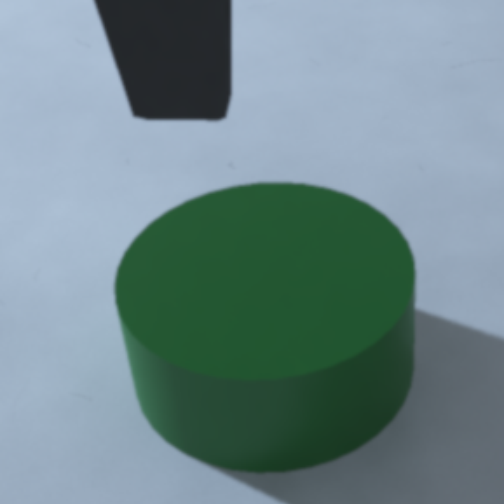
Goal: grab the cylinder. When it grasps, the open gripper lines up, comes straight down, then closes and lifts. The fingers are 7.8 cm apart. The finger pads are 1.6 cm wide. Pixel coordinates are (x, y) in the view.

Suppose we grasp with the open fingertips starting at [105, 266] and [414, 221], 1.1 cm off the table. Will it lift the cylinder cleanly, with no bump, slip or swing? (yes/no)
no
